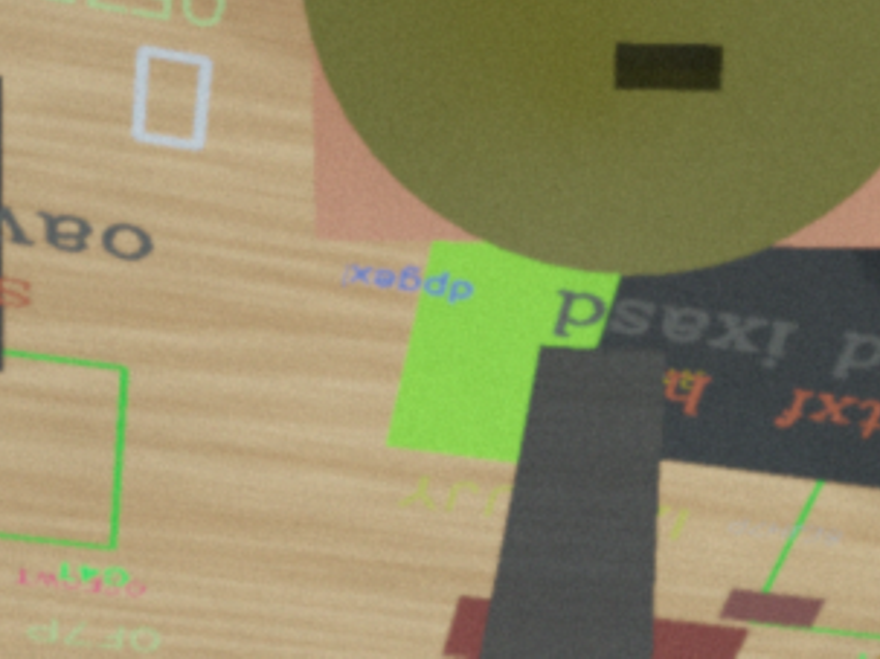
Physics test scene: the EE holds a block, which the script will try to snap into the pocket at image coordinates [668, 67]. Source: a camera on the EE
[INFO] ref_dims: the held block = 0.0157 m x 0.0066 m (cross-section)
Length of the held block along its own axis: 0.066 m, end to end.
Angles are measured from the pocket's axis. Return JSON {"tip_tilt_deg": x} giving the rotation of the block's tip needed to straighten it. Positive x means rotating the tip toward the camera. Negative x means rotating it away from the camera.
{"tip_tilt_deg": -5}
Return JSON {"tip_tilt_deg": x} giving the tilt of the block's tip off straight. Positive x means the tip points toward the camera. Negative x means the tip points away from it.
{"tip_tilt_deg": 5}
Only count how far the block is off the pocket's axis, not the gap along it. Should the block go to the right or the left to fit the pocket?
It should go to the right.
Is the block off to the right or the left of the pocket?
It's off to the left.
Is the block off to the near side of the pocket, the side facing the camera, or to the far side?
far
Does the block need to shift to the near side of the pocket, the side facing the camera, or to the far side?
near
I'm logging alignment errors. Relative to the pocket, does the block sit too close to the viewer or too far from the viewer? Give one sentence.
It sits too far from the viewer.
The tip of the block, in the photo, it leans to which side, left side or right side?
right
